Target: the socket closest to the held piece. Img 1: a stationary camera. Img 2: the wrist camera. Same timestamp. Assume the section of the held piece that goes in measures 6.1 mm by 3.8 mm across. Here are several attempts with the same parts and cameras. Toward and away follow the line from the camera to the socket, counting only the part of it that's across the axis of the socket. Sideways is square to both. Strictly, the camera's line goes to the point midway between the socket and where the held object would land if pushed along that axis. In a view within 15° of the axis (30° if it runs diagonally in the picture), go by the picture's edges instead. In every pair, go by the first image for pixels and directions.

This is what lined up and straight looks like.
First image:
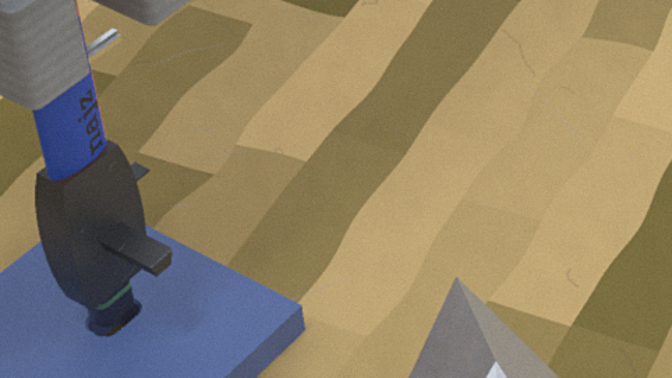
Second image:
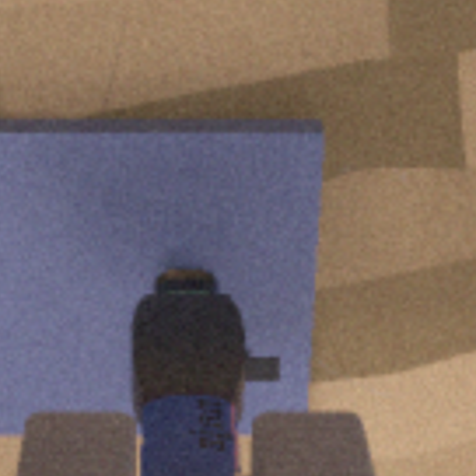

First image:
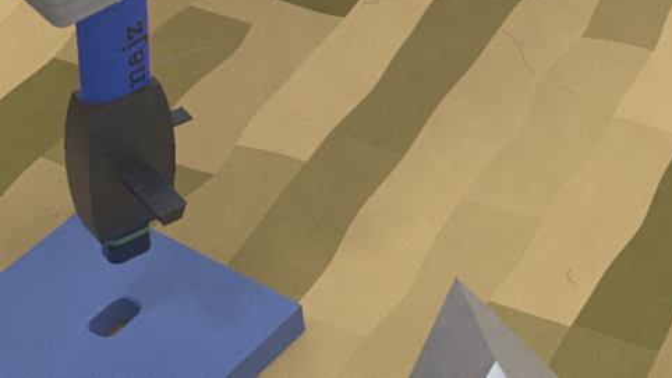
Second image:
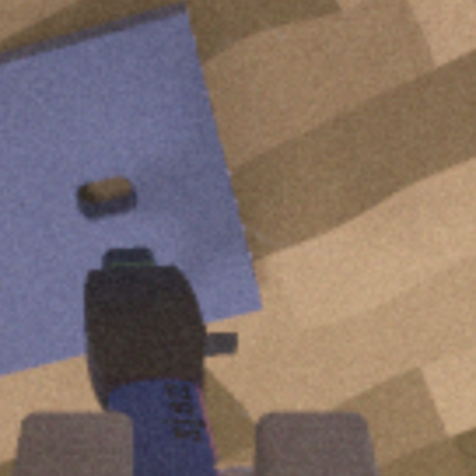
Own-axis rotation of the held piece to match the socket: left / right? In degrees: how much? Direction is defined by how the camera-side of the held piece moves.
Right, 15 deg
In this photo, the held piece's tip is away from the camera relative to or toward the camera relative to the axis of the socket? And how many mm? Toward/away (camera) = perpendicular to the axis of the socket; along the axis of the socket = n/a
Toward, 1.4 mm
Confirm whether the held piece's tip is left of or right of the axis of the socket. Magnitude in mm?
Right, 3.4 mm
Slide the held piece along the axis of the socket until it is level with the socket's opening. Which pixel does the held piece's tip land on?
[140, 316]

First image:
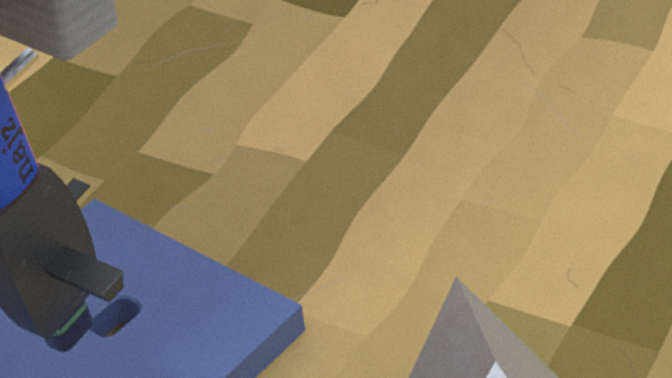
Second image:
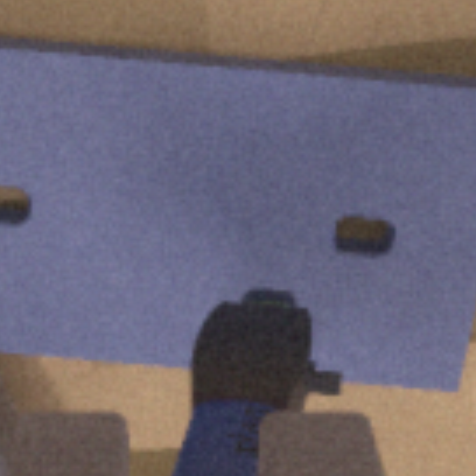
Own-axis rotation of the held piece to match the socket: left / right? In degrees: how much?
Left, 4 deg
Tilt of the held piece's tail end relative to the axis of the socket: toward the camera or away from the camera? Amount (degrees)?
Toward, 4 deg
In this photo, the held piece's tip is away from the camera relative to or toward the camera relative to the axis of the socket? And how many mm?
Toward, 10.7 mm
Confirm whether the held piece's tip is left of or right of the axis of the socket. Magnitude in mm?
Left, 5.7 mm

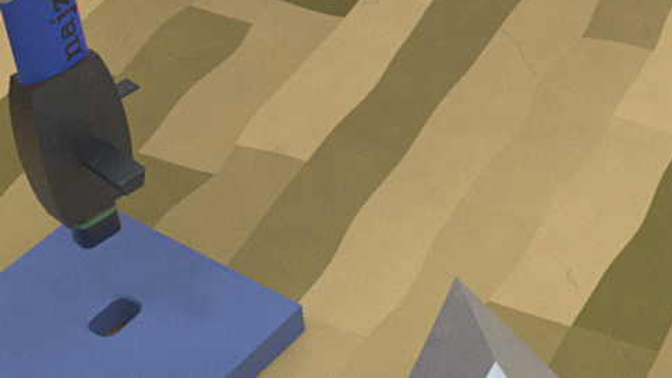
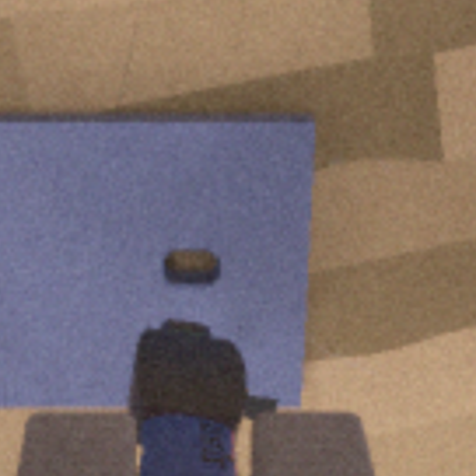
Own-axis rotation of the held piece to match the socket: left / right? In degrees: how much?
Right, 9 deg
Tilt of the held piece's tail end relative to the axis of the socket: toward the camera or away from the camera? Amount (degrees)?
Away, 2 deg
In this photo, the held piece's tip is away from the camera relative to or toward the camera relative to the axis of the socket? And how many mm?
Toward, 2.3 mm
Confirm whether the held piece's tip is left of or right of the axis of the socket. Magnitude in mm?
Right, 0.4 mm
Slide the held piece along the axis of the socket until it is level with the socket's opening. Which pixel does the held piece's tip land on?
[119, 326]

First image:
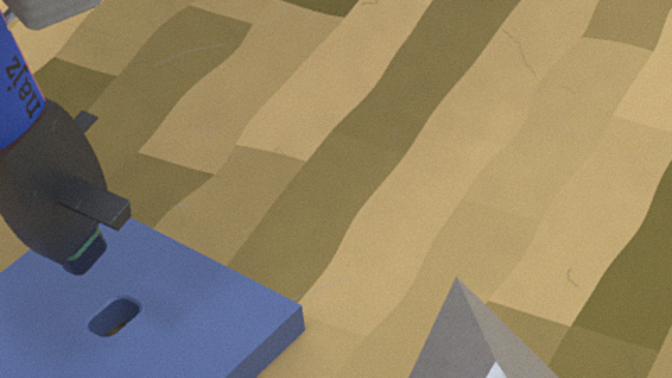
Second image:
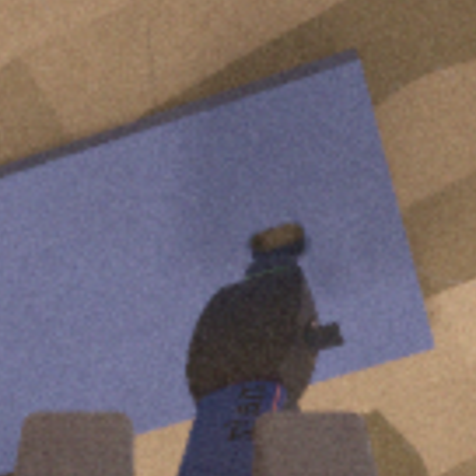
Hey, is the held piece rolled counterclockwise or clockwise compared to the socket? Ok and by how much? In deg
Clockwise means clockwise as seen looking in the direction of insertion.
Counterclockwise, 3 deg
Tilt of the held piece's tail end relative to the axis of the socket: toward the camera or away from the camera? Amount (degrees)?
Toward, 7 deg
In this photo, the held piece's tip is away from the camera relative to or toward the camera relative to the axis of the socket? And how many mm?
Away, 1.0 mm
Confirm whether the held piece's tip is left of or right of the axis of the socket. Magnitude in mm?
Left, 1.7 mm
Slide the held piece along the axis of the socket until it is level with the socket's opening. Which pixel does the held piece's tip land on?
[99, 314]

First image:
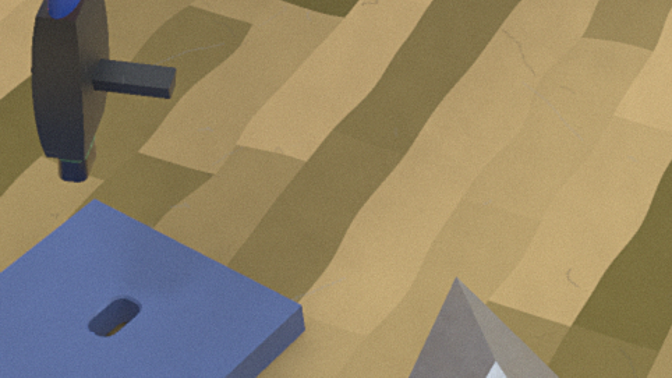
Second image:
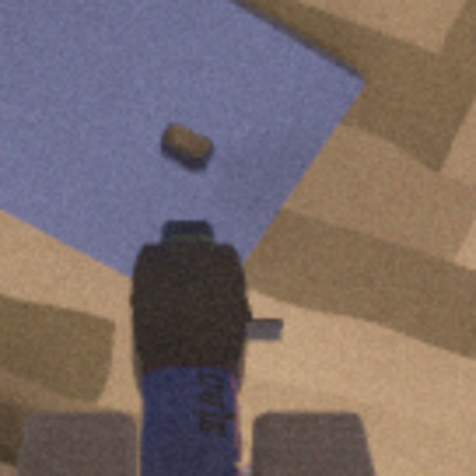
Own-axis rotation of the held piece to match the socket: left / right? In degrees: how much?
Left, 31 deg
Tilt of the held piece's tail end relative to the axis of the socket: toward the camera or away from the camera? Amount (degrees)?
Toward, 3 deg
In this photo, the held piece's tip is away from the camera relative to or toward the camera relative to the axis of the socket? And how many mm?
Toward, 0.2 mm
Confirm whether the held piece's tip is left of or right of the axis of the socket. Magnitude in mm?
Left, 0.2 mm
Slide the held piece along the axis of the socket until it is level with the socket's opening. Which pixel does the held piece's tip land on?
[112, 317]
